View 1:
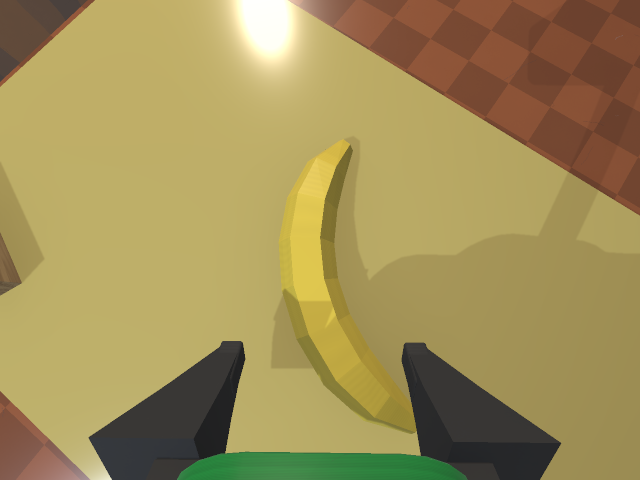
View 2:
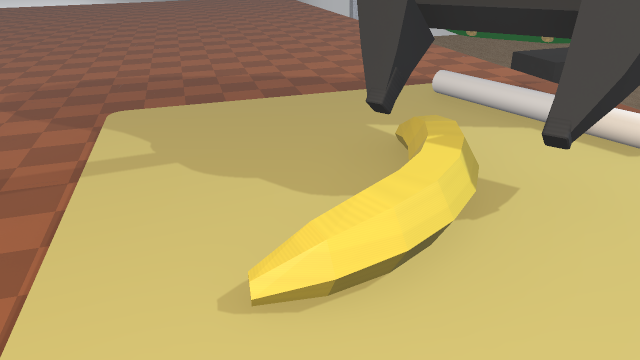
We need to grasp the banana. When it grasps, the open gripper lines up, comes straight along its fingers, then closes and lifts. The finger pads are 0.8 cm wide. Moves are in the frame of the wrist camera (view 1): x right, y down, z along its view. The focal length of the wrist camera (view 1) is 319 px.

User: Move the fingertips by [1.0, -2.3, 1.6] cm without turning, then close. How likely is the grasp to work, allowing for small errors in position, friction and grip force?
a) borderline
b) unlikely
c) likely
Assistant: a

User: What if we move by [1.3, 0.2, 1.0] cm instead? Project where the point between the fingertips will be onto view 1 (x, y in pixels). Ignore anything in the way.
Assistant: [352, 348]

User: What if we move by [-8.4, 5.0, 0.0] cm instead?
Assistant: [123, 469]
